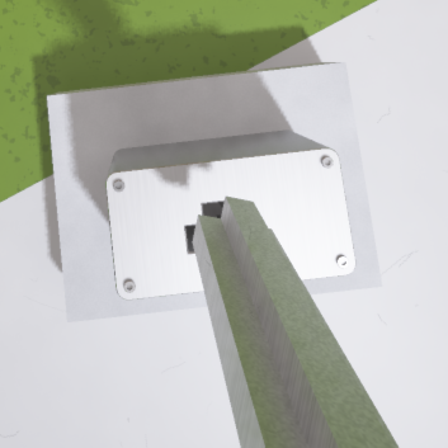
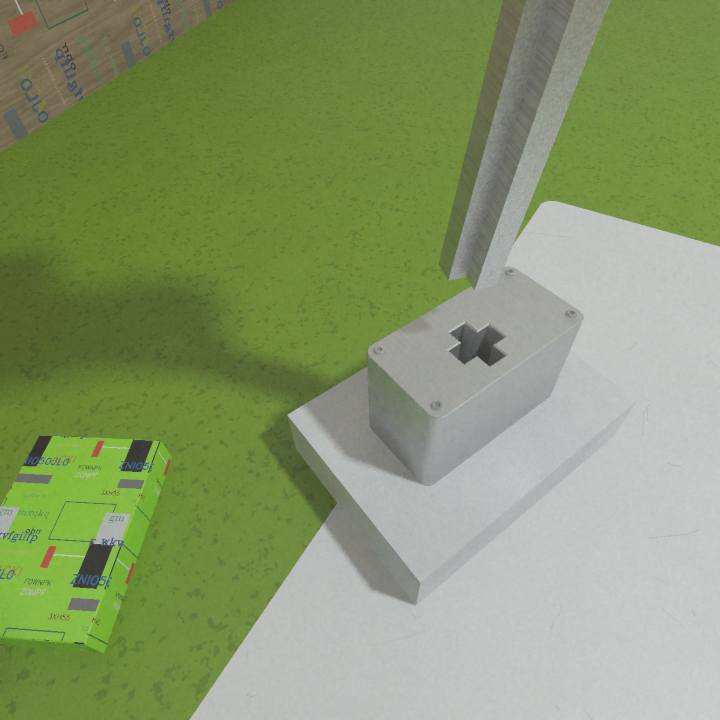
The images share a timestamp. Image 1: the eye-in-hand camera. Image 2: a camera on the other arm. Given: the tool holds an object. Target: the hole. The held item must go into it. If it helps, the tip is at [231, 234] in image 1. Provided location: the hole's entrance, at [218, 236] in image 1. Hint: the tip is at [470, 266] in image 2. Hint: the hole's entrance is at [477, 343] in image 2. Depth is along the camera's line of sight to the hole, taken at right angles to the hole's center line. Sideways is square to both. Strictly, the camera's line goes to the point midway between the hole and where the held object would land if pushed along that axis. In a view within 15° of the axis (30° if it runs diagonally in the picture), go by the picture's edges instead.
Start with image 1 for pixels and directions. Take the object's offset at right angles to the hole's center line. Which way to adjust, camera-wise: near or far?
Far.

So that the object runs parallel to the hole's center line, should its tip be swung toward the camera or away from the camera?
Away

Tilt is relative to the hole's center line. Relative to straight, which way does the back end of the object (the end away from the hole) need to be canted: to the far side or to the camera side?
Camera side

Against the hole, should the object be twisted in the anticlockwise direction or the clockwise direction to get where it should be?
anticlockwise
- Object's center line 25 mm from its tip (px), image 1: [247, 273]
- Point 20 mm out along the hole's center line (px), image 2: [483, 311]
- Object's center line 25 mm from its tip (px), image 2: [486, 218]
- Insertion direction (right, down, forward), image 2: [0.04, 0.64, 0.77]
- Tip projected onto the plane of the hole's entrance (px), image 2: [460, 328]
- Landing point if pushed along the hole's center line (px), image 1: [216, 206]
